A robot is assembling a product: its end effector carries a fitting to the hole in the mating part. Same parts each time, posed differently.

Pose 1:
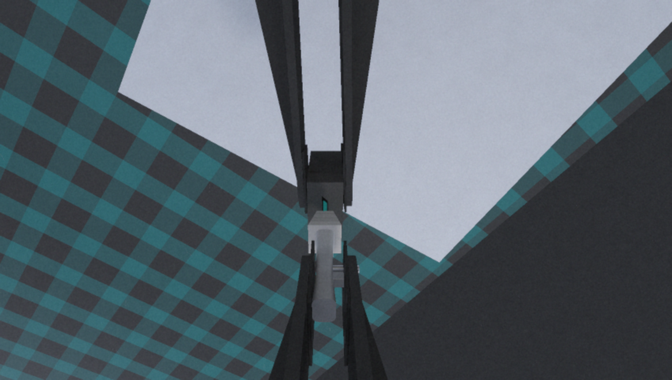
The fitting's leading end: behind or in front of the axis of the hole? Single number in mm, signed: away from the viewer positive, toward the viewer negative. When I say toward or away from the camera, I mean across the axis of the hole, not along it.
-0.1
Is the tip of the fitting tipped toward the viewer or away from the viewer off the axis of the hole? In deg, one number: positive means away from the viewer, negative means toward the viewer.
0
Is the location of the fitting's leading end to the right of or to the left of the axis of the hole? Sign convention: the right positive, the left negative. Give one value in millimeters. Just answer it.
0.0
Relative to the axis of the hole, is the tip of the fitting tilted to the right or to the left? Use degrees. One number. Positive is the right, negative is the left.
0
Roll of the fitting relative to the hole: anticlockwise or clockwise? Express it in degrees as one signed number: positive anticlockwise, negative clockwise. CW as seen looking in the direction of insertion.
0
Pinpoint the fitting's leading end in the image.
(325, 207)
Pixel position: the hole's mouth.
(325, 206)

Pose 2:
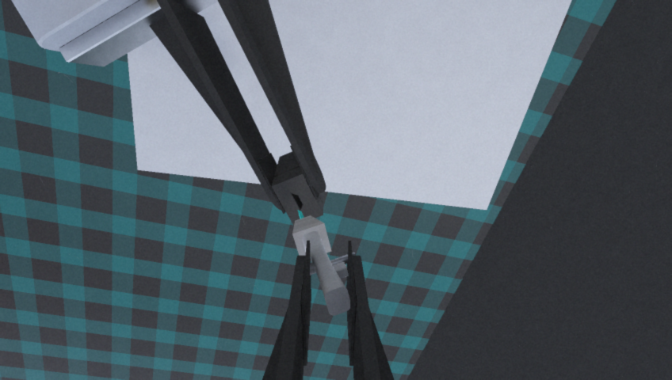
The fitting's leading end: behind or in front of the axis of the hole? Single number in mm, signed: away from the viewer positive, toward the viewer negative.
0.5
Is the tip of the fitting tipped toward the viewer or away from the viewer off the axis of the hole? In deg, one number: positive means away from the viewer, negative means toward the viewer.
8
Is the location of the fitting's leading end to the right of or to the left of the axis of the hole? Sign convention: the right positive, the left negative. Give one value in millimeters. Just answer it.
1.8
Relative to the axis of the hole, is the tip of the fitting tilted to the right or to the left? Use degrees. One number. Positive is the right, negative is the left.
-13
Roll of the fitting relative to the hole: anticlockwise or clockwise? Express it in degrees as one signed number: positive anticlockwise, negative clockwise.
-11
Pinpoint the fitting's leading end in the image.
(301, 216)
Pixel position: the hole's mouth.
(298, 201)

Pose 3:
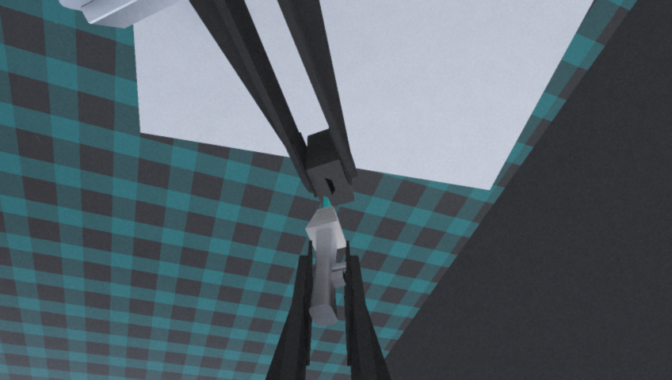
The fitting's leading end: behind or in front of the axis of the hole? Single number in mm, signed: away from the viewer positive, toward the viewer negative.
0.4
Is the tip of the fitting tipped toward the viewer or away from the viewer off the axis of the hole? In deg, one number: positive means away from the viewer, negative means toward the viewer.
1
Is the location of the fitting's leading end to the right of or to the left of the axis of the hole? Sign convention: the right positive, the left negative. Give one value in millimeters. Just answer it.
-1.5
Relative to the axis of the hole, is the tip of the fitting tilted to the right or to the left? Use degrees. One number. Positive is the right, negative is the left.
3
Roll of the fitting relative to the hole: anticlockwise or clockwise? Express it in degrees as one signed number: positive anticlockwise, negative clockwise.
-1
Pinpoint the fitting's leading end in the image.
(328, 202)
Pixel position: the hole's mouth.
(331, 185)

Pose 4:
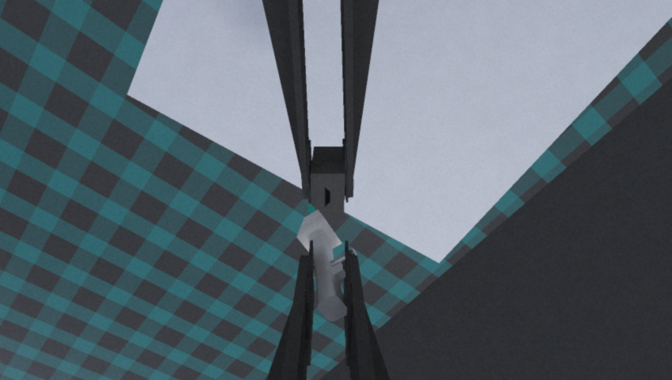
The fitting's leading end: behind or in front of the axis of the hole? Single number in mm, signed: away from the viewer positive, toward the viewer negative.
0.7
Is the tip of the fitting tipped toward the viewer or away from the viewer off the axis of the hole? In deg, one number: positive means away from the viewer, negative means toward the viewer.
1
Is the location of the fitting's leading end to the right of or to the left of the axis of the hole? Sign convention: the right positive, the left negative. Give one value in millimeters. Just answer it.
-5.2
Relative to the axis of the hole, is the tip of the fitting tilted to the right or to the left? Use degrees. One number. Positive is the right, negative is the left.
-8
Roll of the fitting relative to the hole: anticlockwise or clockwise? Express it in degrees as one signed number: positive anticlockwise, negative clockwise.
31
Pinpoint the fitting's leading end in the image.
(313, 209)
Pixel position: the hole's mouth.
(327, 197)

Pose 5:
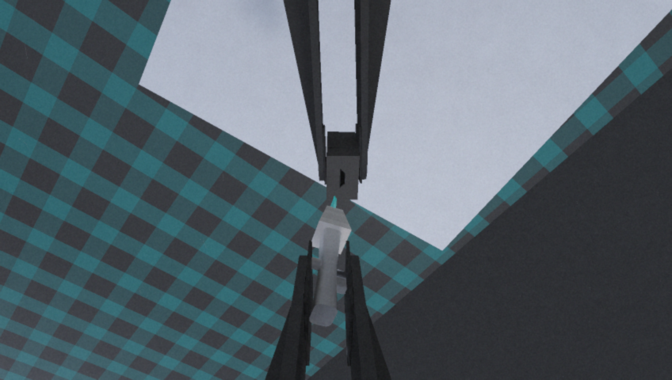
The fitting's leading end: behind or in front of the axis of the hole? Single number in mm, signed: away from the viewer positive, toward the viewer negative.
0.4
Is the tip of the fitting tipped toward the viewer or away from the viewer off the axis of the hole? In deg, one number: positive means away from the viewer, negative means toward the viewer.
-4
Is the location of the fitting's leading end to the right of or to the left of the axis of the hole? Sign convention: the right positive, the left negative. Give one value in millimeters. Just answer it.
-4.0
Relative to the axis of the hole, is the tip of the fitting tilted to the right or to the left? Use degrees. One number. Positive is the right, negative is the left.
4
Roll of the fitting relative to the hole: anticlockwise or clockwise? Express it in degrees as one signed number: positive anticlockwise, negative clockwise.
-17
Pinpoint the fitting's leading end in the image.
(333, 202)
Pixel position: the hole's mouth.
(342, 178)

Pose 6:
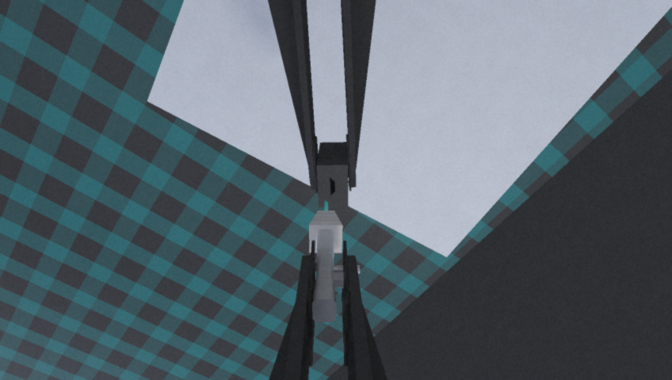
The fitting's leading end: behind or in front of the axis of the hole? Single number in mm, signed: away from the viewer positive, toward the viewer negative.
-2.7
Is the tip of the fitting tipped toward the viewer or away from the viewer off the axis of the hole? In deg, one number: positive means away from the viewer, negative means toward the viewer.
-2
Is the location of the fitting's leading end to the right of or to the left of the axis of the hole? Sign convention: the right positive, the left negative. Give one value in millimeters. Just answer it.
-2.2
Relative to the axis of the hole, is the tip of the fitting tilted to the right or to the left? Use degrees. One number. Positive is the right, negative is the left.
-1
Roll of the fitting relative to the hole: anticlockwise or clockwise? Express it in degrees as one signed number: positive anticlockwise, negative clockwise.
-2
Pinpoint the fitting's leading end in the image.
(326, 207)
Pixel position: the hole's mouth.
(332, 186)

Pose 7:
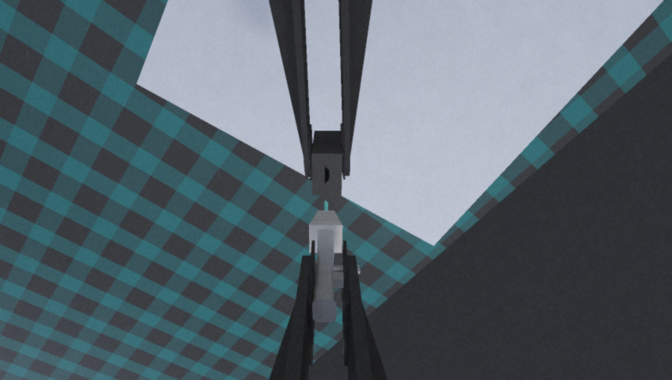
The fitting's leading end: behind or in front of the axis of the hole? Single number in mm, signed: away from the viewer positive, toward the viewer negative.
0.0
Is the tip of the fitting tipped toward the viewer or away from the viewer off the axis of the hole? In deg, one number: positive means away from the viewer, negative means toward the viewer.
0
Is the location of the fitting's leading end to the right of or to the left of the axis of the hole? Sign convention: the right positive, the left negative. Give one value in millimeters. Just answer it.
0.0
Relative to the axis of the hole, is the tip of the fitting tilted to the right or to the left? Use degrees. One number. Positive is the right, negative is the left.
0
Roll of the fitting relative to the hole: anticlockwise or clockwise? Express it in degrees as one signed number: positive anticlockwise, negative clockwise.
0
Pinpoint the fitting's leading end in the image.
(326, 207)
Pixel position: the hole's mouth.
(326, 175)
